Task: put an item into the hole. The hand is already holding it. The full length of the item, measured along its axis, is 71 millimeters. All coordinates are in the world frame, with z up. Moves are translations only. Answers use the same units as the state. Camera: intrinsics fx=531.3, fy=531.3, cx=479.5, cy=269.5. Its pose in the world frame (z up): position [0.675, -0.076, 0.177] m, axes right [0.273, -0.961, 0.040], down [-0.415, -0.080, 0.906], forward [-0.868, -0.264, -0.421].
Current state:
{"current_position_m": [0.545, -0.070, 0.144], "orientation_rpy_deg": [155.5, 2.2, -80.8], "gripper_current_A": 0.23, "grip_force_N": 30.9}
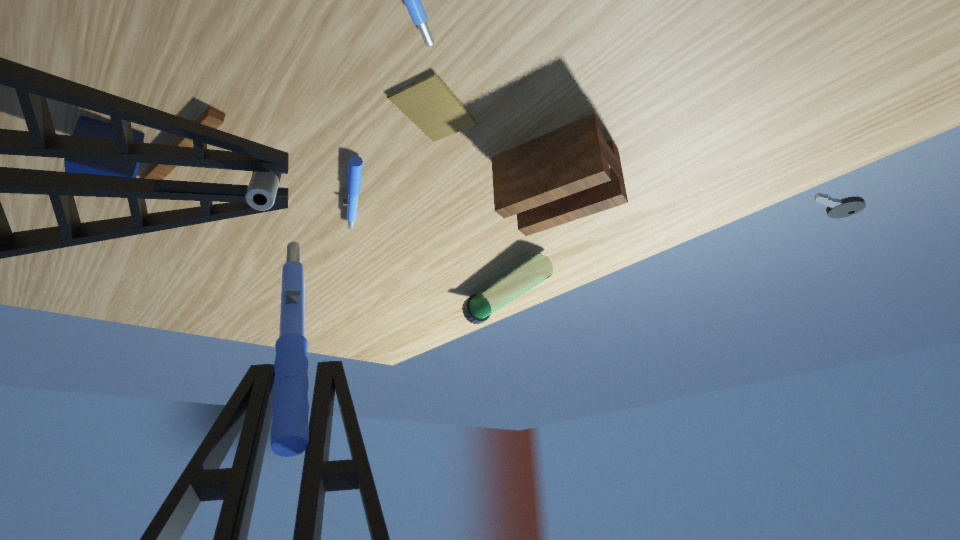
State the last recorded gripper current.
0.23 A
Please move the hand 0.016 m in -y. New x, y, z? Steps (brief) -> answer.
Now at [0.545, -0.070, 0.144]
Move by [0.000, -0.016, 0.000]
x: 0.545 + 0.000 = 0.545
y: -0.070 - 0.016 = -0.086
z: 0.144 + 0.000 = 0.144
=> [0.545, -0.086, 0.144]
